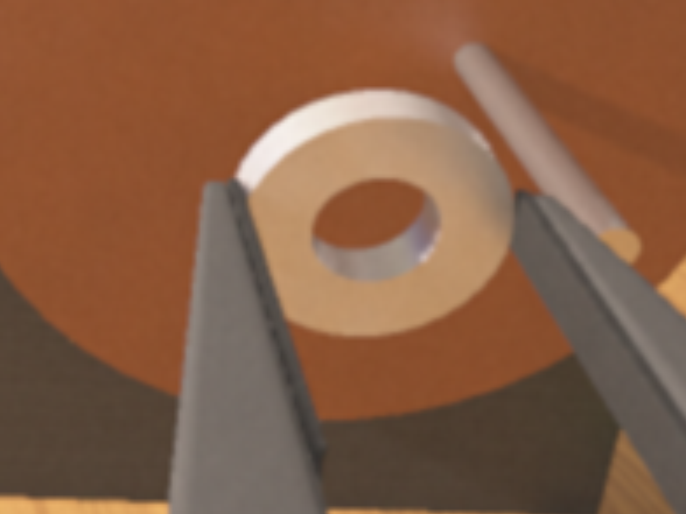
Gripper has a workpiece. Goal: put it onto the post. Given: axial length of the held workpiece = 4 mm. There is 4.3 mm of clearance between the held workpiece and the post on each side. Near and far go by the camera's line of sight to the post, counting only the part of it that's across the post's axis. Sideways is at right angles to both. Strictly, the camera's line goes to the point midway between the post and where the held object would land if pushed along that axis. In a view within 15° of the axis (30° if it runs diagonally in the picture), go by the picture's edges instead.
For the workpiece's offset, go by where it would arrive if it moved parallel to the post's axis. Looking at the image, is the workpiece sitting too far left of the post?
Yes
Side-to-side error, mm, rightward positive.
-22 mm
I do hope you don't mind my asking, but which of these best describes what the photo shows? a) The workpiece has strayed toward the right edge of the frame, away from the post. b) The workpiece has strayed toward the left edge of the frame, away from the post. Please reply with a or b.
b
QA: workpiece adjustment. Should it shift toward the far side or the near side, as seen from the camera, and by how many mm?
Far side, 27 mm
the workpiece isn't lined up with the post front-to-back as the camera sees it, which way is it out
forward, toward the camera
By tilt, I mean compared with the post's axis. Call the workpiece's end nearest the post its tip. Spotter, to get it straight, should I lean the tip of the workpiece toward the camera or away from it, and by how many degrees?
Away from the camera, 3°
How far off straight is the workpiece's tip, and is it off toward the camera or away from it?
3°, toward the camera
